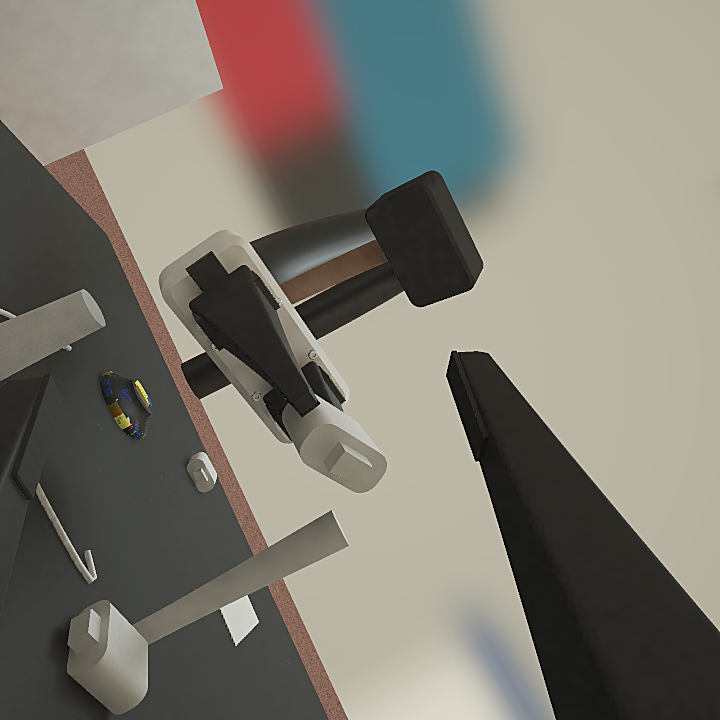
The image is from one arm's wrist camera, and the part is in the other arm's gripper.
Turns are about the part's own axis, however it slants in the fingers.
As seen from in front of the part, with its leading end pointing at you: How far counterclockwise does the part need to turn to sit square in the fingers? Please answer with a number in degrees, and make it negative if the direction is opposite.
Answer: -19
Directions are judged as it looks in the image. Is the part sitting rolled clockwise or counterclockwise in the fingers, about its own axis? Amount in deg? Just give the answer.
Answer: 19 degrees counterclockwise
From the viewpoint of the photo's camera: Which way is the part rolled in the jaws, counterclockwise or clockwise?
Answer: Counterclockwise
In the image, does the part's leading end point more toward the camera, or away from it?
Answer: Toward
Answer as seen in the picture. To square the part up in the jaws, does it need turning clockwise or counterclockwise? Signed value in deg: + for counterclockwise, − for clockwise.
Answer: -19
